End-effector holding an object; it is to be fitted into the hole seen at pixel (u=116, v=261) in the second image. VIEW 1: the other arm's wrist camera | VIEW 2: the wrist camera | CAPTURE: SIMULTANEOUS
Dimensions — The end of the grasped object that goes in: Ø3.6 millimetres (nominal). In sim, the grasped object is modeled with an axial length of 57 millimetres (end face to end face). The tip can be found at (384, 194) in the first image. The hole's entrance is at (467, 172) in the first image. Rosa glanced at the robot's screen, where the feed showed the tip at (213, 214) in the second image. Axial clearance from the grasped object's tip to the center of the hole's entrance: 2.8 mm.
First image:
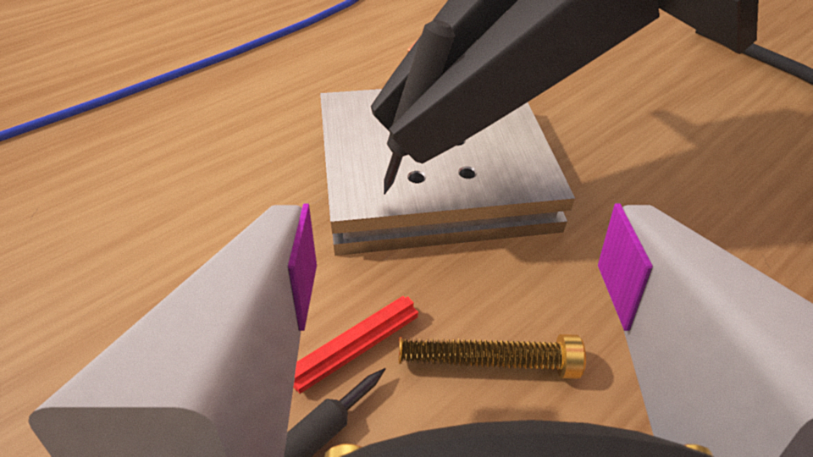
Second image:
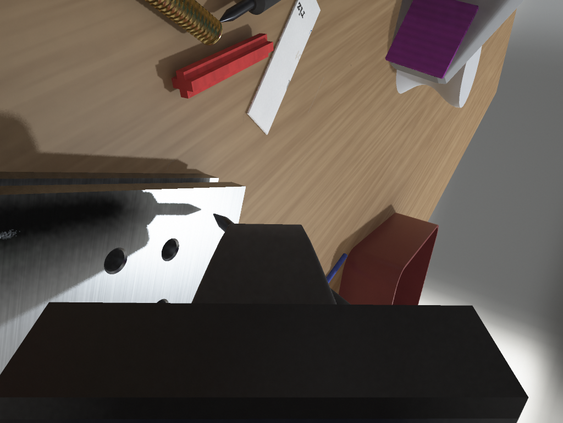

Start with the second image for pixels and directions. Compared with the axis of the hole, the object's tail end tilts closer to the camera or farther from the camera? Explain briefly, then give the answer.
Tip at (213, 214)
10 mm back along its center line: (232, 230)
If it were straight, that would be at (241, 224)
The difference has a component of 4.3 px closer to the camera
At about 1.93 px/mm, that's 4.3 / 1.93 = 2.2 mm
Its tail end leans asin(2.2 / 10) = 13° that way, so its tip points farther from the camera
=> Closer

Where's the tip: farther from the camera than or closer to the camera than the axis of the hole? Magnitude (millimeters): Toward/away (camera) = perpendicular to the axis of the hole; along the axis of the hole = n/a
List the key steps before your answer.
The second image: tip at (213, 214), hole at (116, 261)
The first image: tip at (384, 194), hole at (467, 172)
Let g be the gap along the axis, d the offset away from the second image's camera, and s the offset downward in the second image
s ≈ -20.9 mm
In the second image it looks 16.9 mm out along the axis: 0.72 g + 0.69 d + 0.09 s = 16.9
In the first image it looks -26.0 mm across the axis (right is positive): -1.0 d + 0.08 s = -26.0
Solving: g = 2.8 mm, d = 24.3 mm
=> 24.3 mm farther

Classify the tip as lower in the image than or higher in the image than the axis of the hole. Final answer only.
Higher

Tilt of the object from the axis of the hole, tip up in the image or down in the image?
Up
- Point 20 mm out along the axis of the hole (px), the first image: (473, 126)
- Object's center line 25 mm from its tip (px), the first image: (406, 127)
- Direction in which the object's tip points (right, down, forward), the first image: [-0.30, 0.78, 0.56]
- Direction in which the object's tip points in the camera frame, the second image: [-0.61, -0.43, 0.66]
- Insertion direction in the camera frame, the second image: [-0.85, -0.28, 0.45]
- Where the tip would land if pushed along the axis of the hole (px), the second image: (206, 211)
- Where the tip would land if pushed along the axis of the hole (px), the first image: (384, 200)
